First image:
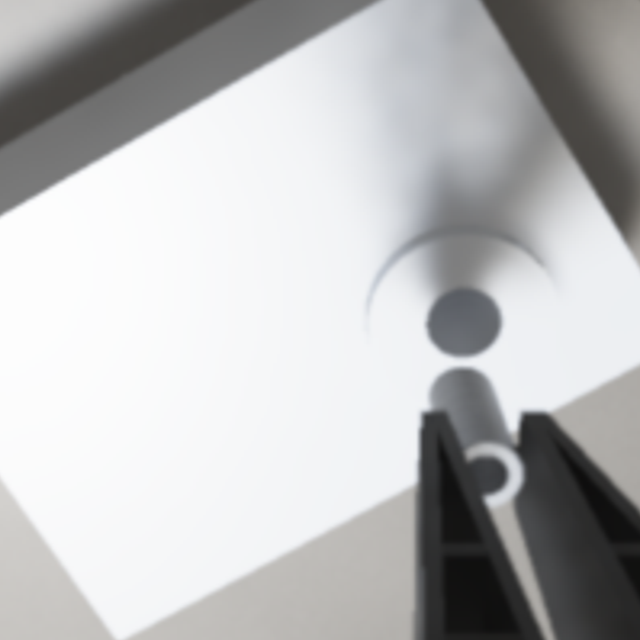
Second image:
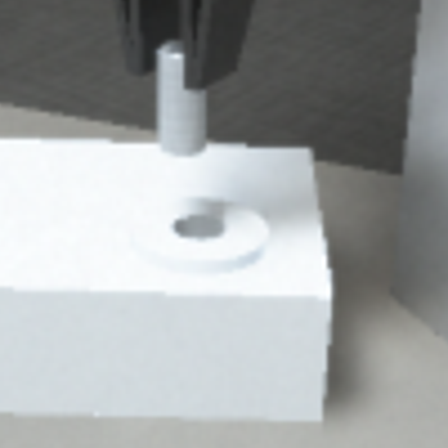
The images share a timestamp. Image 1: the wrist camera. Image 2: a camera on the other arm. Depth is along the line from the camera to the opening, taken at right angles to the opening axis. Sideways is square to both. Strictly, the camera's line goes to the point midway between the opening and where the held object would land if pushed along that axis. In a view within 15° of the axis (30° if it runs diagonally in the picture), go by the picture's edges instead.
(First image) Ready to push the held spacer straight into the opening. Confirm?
No. Swing the held spacer's tail end 2° away from the viewer, pivoting on its leading end. Shift the held spacer 3.1 mm to the right. Then slide it straight in.
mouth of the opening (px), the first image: (464, 323)
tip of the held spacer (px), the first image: (462, 397)
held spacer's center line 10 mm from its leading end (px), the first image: (476, 445)
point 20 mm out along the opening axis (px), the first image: (500, 415)
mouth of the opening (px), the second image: (199, 227)
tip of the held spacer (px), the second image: (182, 147)
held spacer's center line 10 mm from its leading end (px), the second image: (183, 85)
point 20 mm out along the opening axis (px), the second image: (204, 110)
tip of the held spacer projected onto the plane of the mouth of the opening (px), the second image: (179, 226)
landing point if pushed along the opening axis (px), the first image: (439, 335)
